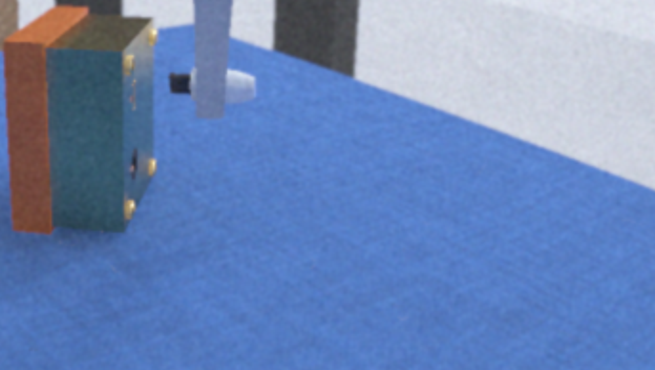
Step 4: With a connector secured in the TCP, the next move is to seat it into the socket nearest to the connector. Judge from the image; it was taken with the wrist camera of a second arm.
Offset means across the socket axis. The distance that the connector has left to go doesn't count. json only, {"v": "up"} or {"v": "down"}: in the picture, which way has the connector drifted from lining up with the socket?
{"v": "up"}
